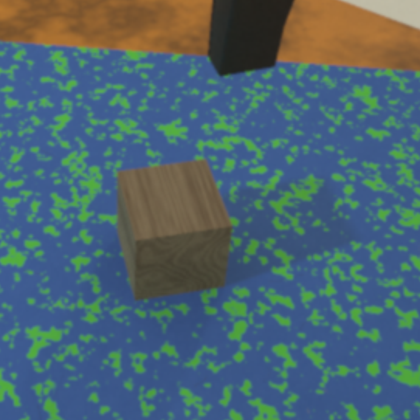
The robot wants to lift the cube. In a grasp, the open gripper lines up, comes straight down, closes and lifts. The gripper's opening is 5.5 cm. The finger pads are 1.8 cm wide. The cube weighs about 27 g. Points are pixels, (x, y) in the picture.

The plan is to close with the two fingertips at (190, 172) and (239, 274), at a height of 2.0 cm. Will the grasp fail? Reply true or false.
false
